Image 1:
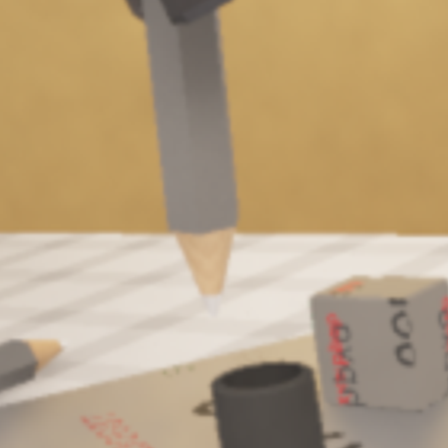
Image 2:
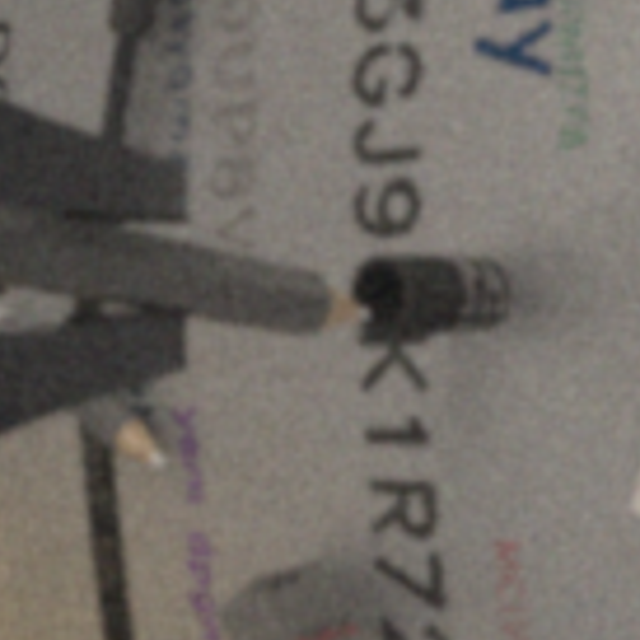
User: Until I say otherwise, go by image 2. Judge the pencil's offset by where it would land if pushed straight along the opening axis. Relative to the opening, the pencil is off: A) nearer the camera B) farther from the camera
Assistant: A
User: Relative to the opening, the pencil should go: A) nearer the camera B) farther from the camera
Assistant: B
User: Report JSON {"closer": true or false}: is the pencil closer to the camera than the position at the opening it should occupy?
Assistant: {"closer": true}
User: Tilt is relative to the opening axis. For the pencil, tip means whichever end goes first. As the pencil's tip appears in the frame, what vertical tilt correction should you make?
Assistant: Tip tilted up
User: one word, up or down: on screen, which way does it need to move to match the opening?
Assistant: up
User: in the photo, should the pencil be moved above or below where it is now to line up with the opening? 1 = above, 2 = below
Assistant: 1
